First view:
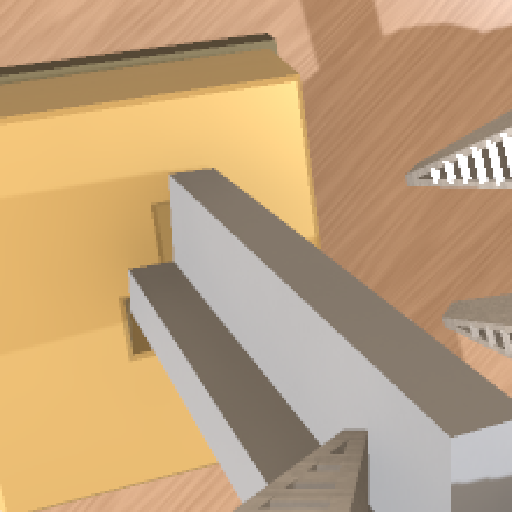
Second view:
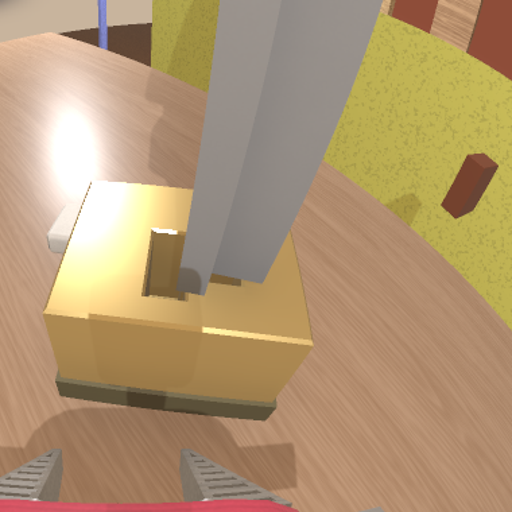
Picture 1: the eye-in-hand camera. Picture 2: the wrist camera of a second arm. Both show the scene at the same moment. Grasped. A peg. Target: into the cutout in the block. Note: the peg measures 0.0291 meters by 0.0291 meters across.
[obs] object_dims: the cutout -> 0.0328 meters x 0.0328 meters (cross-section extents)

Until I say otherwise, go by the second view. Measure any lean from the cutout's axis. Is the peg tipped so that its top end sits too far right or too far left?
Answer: right

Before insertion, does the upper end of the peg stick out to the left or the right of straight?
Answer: right

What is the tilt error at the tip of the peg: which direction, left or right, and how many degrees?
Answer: Left, 2°

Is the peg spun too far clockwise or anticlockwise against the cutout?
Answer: clockwise

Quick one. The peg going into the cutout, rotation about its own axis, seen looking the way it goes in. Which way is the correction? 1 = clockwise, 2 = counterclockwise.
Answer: 2

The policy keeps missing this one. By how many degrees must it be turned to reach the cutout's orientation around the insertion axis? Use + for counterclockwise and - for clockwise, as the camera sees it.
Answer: 5°

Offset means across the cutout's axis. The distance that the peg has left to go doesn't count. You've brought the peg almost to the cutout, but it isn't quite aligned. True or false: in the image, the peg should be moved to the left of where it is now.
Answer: True

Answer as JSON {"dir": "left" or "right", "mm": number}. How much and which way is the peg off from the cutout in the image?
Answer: {"dir": "right", "mm": 9.3}

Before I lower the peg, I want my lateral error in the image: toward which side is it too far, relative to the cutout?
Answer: The right.

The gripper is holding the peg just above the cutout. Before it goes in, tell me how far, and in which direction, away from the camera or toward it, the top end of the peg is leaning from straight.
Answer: 9 degrees, toward the camera

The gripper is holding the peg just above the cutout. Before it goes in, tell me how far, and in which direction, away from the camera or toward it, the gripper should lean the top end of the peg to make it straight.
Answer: 9 degrees, away from the camera
